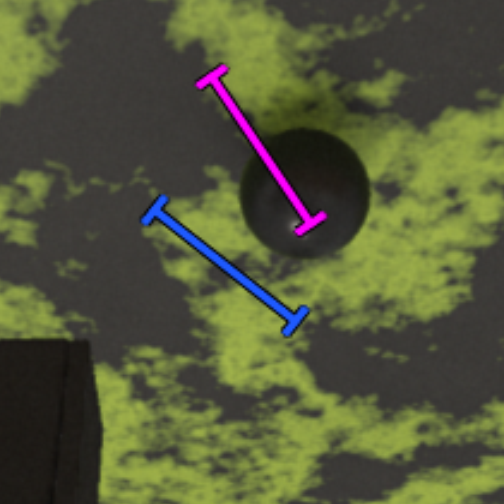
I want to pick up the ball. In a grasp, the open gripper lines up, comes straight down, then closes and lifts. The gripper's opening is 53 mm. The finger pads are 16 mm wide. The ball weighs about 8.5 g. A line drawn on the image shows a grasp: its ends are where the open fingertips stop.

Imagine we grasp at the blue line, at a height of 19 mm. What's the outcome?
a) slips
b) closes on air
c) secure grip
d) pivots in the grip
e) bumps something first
b
